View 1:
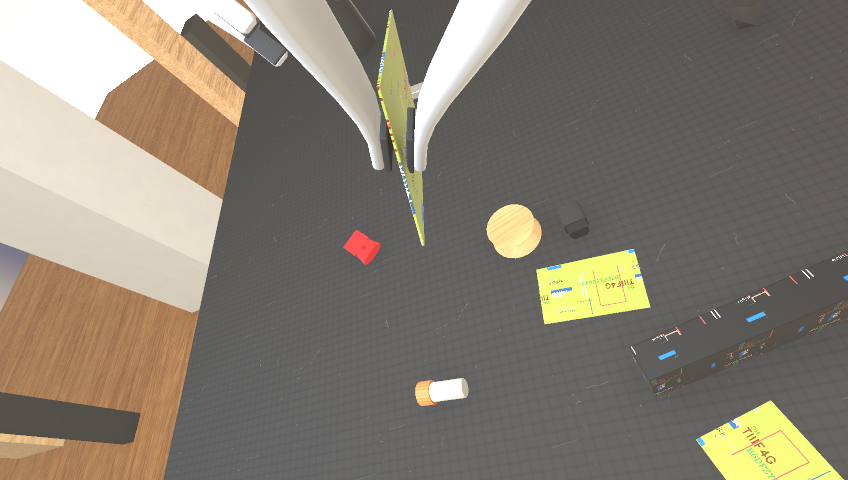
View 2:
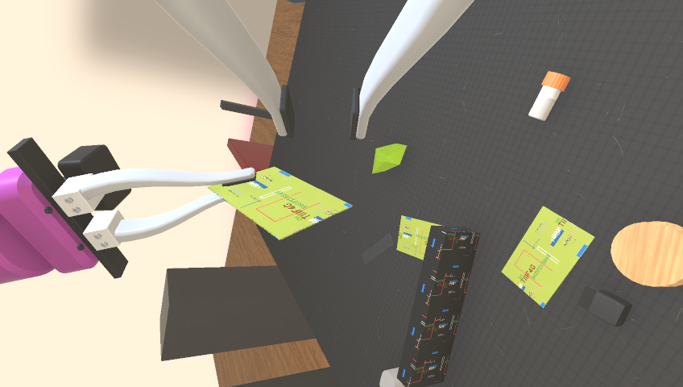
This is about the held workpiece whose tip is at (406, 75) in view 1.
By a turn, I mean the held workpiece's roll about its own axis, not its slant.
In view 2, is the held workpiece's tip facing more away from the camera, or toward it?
toward

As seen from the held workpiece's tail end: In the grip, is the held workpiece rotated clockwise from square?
no
